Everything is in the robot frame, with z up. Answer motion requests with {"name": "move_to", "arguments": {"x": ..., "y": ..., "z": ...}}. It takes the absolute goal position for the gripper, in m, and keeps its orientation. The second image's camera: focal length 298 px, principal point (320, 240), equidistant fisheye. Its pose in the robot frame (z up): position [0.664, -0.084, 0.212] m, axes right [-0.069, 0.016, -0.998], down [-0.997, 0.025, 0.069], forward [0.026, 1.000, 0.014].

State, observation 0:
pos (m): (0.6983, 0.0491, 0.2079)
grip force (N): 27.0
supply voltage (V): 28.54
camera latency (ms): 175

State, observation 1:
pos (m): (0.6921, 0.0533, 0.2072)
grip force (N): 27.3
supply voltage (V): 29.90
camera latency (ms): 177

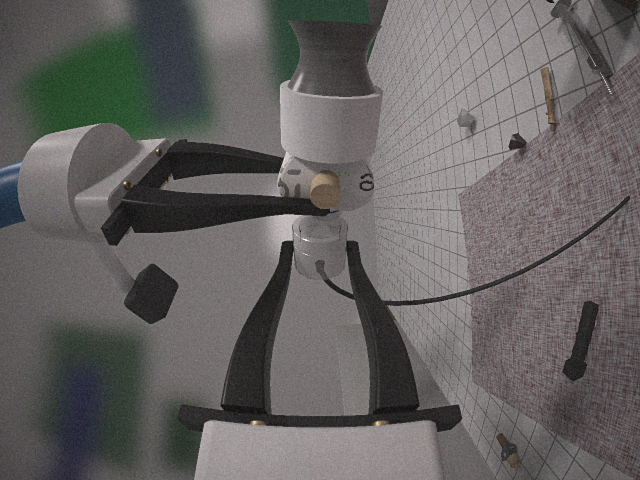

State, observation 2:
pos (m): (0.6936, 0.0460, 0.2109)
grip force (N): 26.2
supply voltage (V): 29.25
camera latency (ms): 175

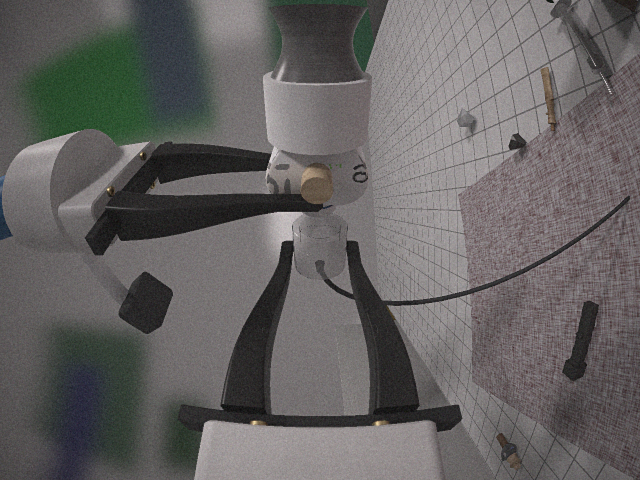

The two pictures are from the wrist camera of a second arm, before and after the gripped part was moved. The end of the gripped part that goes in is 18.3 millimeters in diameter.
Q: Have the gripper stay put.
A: {"name": "move_to", "arguments": {"x": 0.6936, "y": 0.0460, "z": 0.2109}}
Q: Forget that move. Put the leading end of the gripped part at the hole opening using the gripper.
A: {"name": "move_to", "arguments": {"x": 0.6848, "y": 0.0510, "z": 0.2104}}
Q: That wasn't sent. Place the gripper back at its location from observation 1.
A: {"name": "move_to", "arguments": {"x": 0.6921, "y": 0.0533, "z": 0.2072}}
